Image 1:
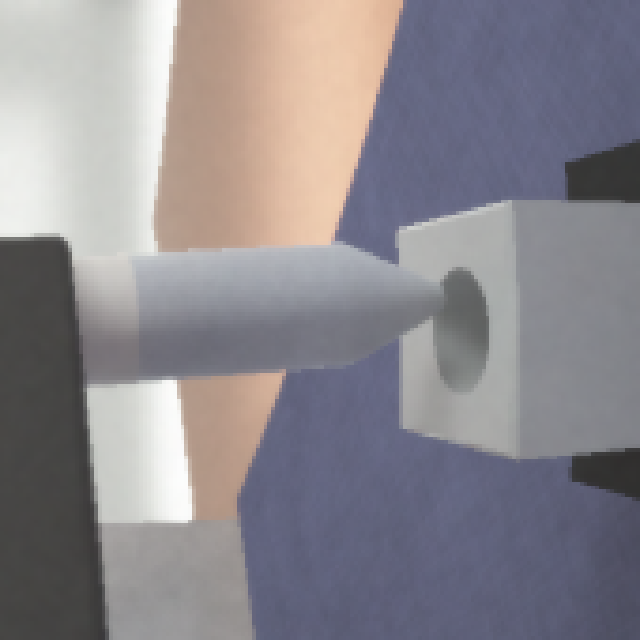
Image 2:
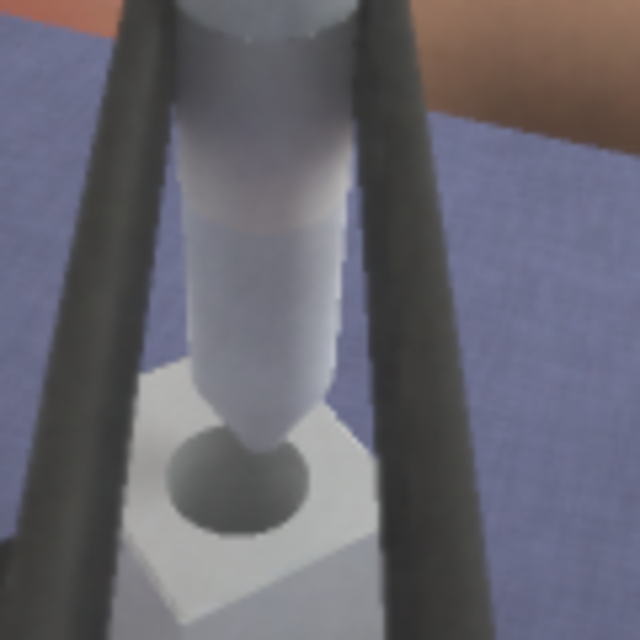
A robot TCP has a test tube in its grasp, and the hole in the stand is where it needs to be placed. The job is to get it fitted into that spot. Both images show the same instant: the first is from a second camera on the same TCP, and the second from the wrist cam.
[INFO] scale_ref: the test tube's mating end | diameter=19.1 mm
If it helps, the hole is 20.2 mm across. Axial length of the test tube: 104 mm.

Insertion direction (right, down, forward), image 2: [-0.03, 0.86, 0.52]
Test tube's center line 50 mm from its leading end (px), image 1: x=138, y=318
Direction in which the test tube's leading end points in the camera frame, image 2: [-0.01, 0.83, 0.56]
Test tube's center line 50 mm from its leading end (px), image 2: x=264, y=183
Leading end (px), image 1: x=438, y=297
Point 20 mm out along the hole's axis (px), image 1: x=346, y=334
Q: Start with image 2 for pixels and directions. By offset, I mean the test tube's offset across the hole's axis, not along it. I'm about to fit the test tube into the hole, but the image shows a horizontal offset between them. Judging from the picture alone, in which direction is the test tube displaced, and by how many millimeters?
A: Right, 3.1 mm.
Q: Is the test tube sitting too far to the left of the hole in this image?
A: No
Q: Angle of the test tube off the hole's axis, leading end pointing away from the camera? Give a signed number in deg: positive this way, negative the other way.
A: 3
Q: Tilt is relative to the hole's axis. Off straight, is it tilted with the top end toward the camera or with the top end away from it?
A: Top toward
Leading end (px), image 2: x=260, y=440
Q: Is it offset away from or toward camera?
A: Away
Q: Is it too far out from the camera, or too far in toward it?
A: Too far out from the camera, 5.2 mm.
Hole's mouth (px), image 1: x=459, y=331
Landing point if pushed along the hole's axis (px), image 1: x=451, y=297
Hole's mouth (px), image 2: x=237, y=478
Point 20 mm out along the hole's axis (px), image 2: x=239, y=386
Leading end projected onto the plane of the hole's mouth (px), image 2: x=260, y=450
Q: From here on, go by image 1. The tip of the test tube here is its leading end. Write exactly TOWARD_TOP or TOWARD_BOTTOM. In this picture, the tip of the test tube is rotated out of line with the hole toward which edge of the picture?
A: TOWARD_TOP
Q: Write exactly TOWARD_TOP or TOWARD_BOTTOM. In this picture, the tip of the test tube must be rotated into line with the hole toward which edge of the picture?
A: TOWARD_BOTTOM
